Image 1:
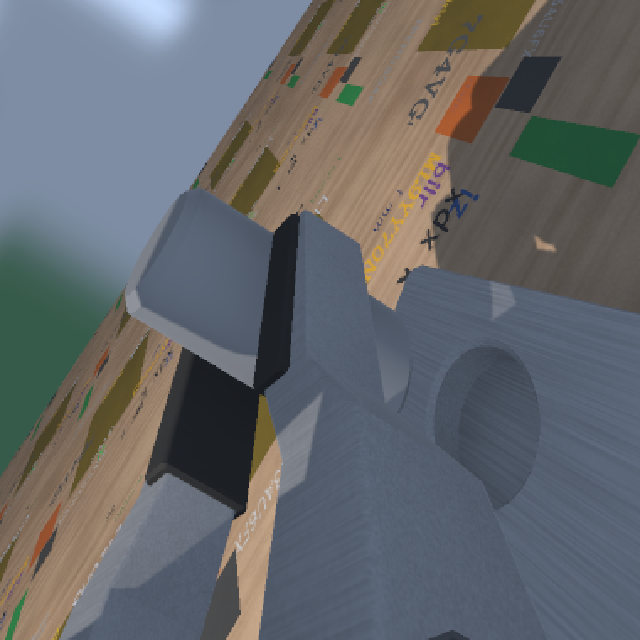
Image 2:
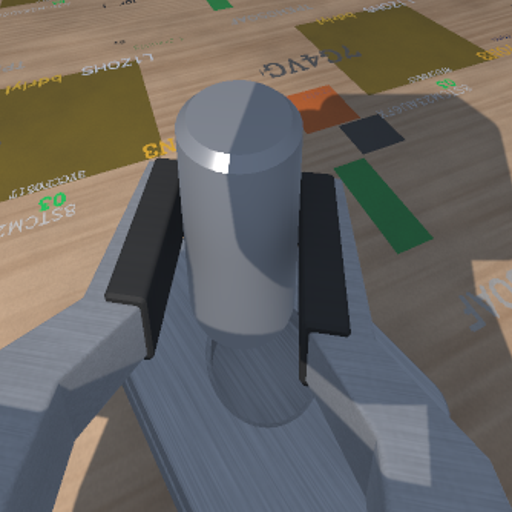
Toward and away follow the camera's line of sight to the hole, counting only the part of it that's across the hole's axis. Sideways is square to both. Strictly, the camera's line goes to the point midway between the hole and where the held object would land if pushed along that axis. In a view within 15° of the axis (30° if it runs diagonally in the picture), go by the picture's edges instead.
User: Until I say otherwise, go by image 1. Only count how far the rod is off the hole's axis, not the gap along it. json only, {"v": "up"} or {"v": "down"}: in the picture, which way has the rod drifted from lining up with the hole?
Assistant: {"v": "down"}
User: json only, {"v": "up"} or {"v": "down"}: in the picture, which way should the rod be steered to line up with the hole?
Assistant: {"v": "up"}
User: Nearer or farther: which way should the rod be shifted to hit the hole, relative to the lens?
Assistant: Nearer
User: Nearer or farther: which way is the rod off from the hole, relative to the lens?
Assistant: Farther
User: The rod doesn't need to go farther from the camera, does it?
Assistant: No, it doesn't.
